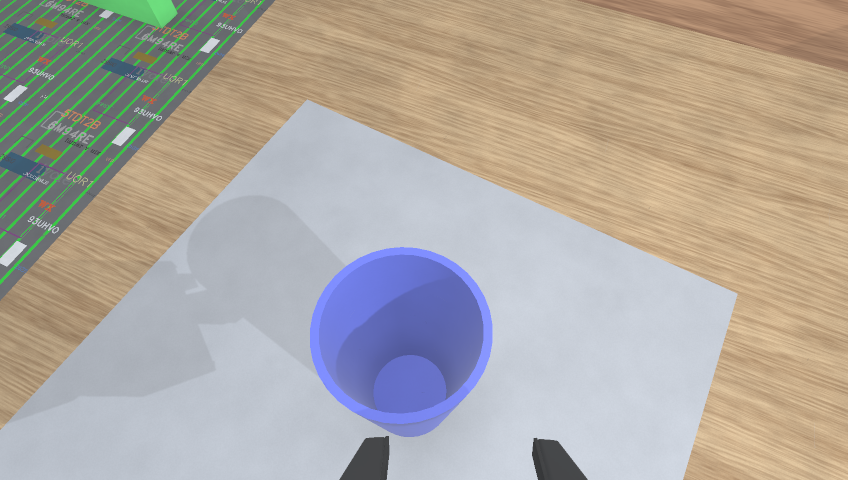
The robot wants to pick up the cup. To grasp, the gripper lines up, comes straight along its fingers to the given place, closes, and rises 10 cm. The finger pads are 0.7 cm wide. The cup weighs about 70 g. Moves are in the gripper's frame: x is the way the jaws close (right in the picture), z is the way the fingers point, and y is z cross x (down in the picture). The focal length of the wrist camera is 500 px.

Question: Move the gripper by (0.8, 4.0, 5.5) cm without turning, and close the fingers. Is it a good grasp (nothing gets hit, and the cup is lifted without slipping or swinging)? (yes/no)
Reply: no

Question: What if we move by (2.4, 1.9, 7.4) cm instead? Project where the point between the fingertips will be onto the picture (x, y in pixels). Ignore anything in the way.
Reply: (504, 356)

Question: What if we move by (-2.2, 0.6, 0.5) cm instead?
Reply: (387, 449)

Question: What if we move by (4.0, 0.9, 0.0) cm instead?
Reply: (589, 470)

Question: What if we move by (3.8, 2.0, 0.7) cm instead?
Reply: (573, 479)

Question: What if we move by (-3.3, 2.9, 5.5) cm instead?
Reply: (373, 401)

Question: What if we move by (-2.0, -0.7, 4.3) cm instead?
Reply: (400, 344)
